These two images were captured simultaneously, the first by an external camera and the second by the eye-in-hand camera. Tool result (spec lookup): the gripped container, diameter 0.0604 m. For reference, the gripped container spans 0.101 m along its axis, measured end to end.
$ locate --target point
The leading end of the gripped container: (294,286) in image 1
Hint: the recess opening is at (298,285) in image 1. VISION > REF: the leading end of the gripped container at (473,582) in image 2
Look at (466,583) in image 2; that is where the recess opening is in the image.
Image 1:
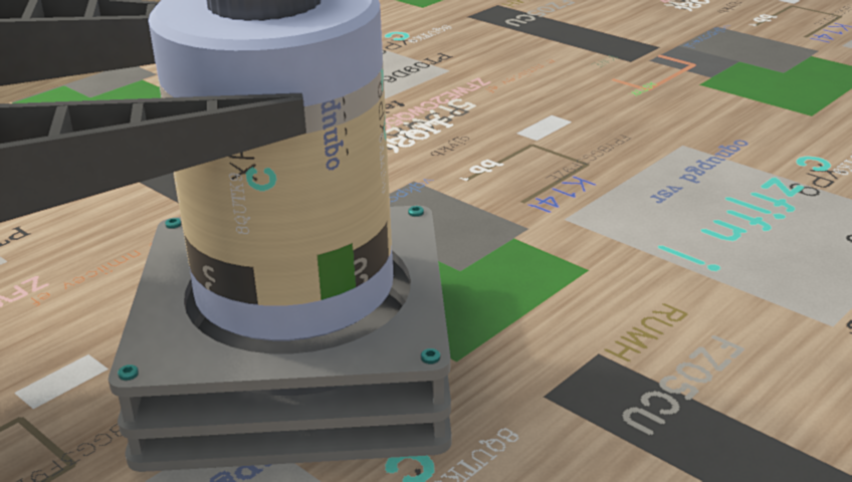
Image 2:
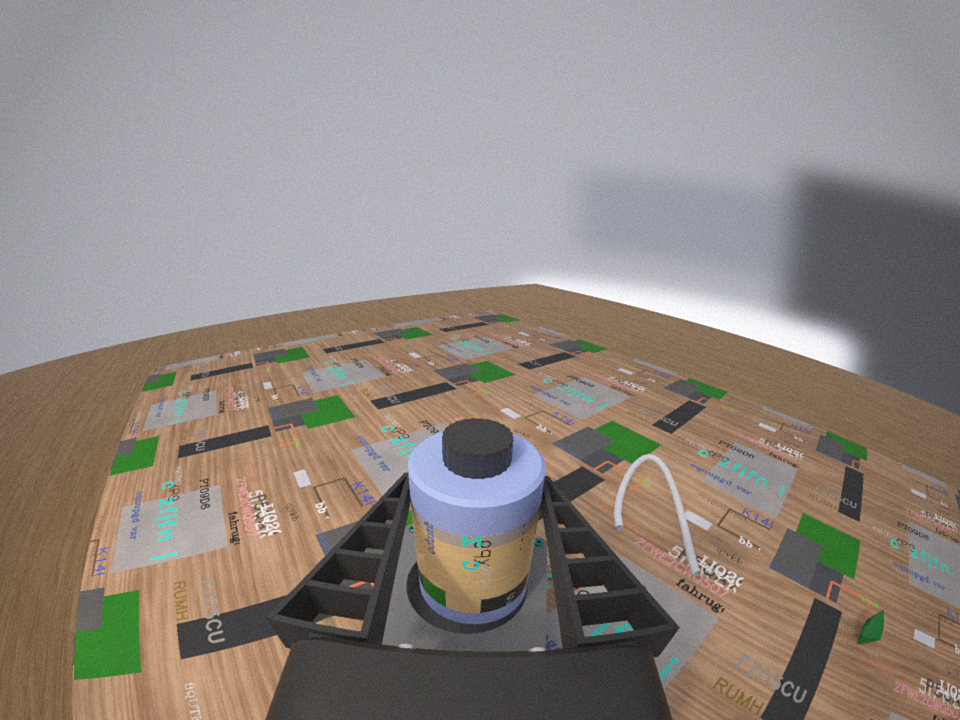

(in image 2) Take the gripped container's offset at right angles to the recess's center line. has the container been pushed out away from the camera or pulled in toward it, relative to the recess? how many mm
pulled in toward the camera, 1.1 mm

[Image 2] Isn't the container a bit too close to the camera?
Yes
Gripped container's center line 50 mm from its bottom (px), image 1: (279,138)
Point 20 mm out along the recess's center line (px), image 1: (292,230)
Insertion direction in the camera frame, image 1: [0.02, 0.86, 0.51]
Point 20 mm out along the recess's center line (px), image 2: (467,562)
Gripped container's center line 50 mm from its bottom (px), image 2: (475,523)
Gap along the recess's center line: 2.5 mm
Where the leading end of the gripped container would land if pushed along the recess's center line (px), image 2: (473,585)
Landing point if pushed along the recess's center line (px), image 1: (295,292)

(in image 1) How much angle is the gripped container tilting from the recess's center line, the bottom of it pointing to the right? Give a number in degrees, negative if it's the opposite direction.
0
